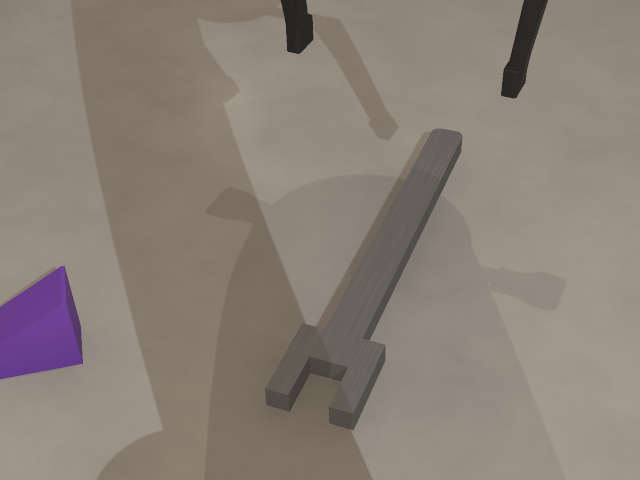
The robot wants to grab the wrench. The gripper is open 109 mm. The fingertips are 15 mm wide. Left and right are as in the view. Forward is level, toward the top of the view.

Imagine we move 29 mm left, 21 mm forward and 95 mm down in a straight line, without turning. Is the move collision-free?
Yes.
